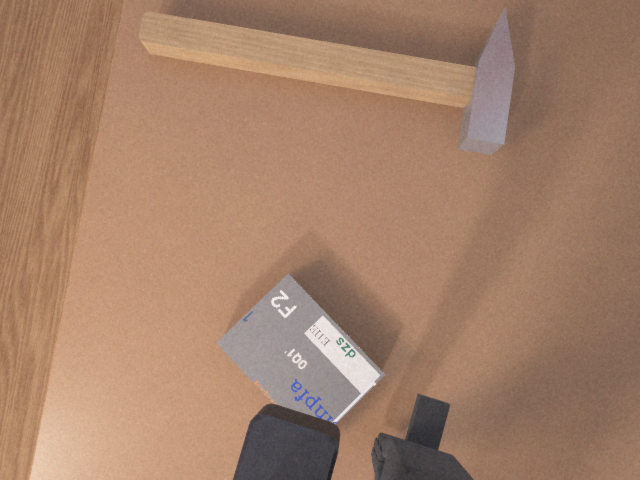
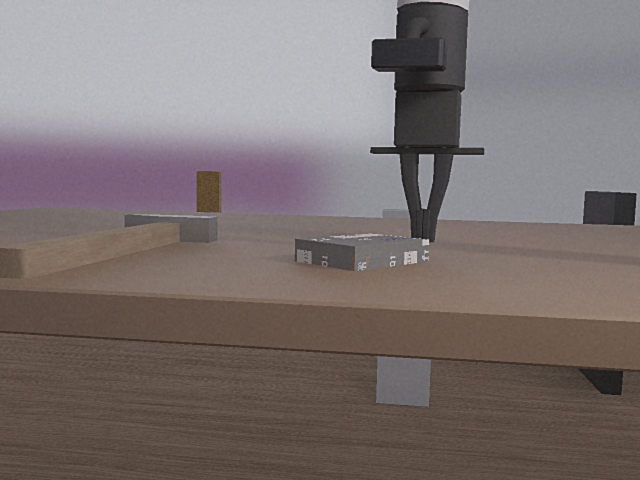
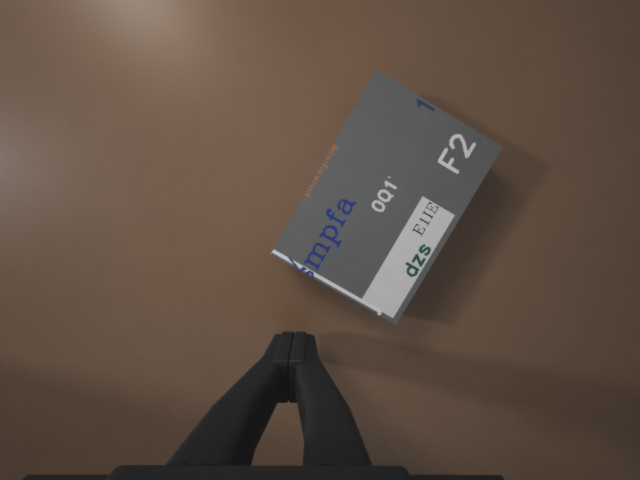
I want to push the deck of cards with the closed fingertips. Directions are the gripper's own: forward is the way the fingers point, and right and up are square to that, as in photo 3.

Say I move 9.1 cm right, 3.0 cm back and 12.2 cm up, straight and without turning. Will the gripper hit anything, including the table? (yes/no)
yes
